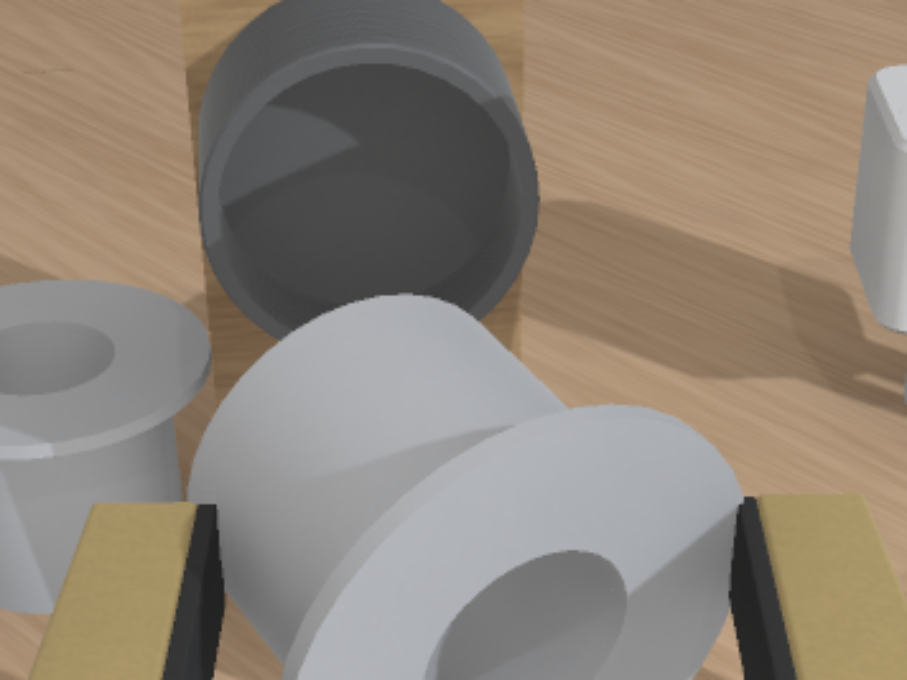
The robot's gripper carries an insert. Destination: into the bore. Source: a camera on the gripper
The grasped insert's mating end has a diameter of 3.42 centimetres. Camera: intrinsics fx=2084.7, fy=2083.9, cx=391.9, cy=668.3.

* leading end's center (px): (351, 455)
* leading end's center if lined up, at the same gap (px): (409, 449)
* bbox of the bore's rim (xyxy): [217, 63, 520, 347]
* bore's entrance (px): (370, 211)
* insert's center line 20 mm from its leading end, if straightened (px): (365, 575)
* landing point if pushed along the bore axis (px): (322, 217)
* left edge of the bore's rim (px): (219, 233)
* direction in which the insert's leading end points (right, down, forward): [-0.50, -0.61, 0.61]
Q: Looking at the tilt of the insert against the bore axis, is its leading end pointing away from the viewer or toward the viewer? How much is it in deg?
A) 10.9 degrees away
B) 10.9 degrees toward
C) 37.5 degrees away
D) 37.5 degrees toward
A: B
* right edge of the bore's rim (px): (521, 190)
